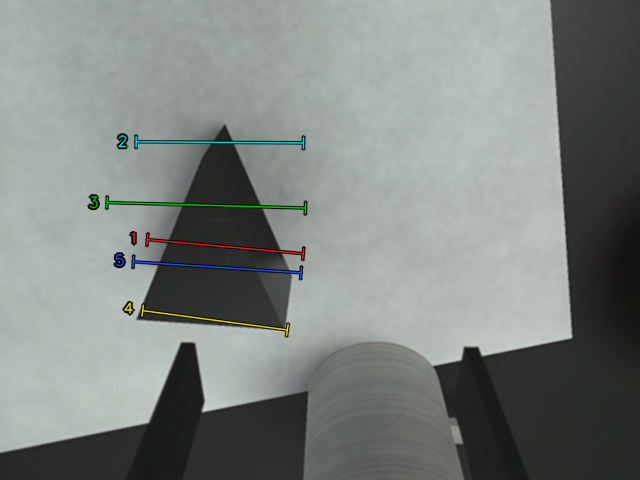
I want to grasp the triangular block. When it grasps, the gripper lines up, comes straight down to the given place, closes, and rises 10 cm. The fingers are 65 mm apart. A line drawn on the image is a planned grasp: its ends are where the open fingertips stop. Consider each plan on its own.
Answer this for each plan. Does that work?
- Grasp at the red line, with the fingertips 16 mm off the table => Yes.
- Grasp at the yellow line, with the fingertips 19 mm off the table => No.
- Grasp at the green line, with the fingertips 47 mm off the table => No.
